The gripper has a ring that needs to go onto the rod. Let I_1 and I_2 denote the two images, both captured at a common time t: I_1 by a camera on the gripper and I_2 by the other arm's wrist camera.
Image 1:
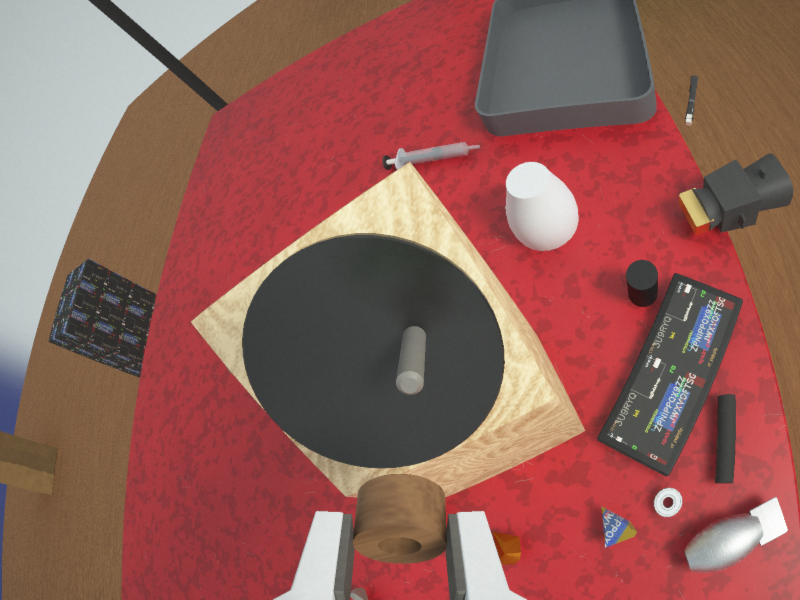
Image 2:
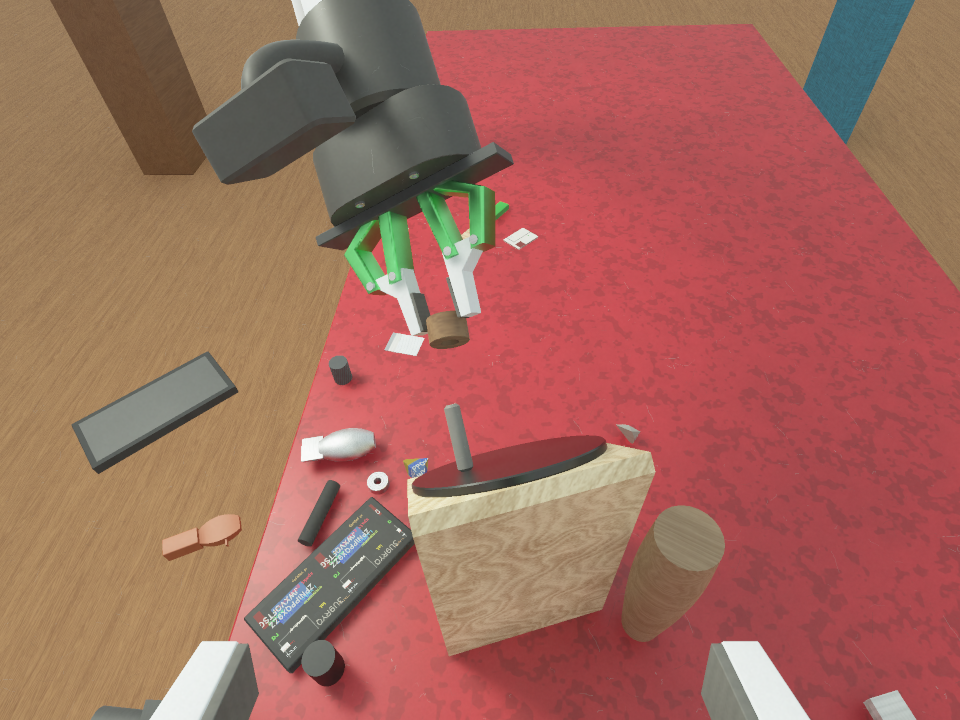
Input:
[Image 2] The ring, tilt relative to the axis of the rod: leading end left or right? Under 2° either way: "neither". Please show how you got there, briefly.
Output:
Leading end at x=449, y=342
10 mm back along its center line: x=447, y=324
If it were straight, that would be at x=445, y=323
The difference has a component of 1.4 px right
At about 1.94 px/mm, that's 1.4 / 1.94 = 0.7 mm
Its back end leans asin(0.7 / 10) = 4° that way, so its leading end points left
So: left
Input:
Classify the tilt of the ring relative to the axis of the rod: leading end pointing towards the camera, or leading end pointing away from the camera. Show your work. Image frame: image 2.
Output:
If it were straight, the ring would be seen about 95° from end-on
It's seen about 107° from end-on
Its back end leans 107 - 95 = 12° away from the camera, so its leading end points towards the camera
So: towards
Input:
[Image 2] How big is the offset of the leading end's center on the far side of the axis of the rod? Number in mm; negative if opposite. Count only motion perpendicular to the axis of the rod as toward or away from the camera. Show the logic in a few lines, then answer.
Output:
Image 2: leading end at x=449, y=342, rod at x=451, y=404
Image 1: leading end at x=401, y=496, rod at x=409, y=385
Let g be the gap along the axis, d the offset away from image 2's camera, and s the offset to the right in image 2
s ≈ 6.3 mm
In image 2 it looks 31.0 mm out along the axis: 1.0 g + 0.02 d = 31.0
In image 1 it looks 27.2 mm out along the axis: 0.53 g + 0.71 d + 0.47 s = 27.2
Solving: g = 30.8 mm, d = 11.2 mm
So: 11.2
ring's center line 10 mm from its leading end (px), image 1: x=400, y=533
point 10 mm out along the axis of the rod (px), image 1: x=407, y=405
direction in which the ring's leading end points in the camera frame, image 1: [0.03, -0.56, 0.83]
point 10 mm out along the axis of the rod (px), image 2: x=446, y=384
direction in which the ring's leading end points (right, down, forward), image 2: [0.16, 0.95, -0.26]
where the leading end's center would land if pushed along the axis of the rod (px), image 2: x=463, y=401
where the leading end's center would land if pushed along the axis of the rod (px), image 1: x=408, y=422
